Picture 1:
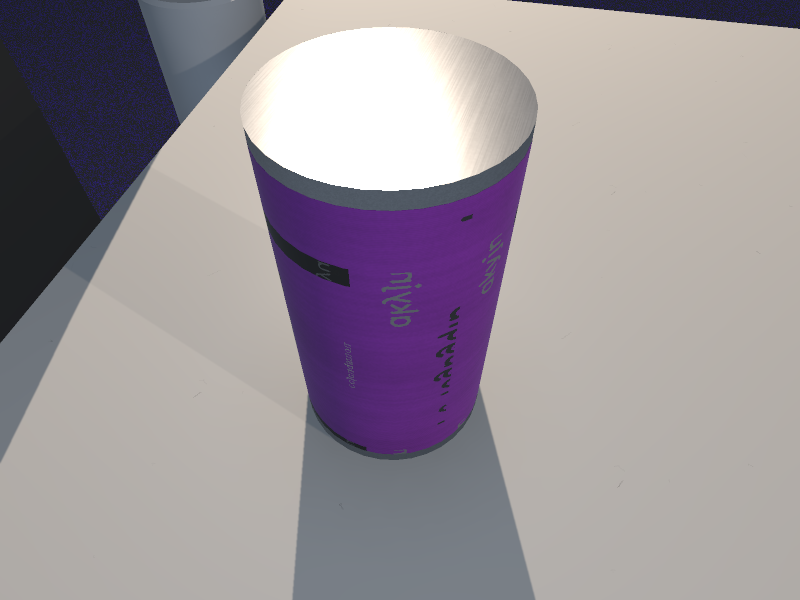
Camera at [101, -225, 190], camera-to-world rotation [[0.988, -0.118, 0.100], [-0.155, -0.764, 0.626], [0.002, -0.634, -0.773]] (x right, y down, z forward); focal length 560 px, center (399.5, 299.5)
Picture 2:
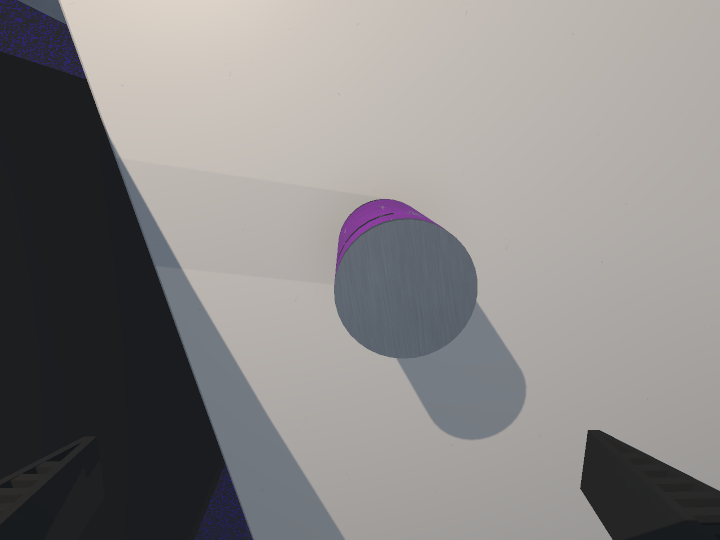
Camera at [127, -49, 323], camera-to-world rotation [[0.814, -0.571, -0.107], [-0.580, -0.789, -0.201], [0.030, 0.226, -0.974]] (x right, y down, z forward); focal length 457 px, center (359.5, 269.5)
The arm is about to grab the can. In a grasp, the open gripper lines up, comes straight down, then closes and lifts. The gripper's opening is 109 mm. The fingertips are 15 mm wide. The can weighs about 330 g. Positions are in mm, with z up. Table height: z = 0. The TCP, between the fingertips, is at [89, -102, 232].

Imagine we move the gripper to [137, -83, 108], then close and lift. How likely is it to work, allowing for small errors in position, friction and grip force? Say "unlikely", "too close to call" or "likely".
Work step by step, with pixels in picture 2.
Open fingertips: [289, 213] and [520, 213]
Their height above the table: 108 mm
Way in: clear.
The fingers overlap it by 14 mm from their tips.
They meet a corner or a slope.
That's too steep for friction to hold.
Answer: unlikely

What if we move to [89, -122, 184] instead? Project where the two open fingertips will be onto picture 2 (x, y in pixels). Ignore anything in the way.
[217, 416] and [540, 412]

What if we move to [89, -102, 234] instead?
[96, 471] and [587, 464]

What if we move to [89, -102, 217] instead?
[130, 429] and [555, 424]
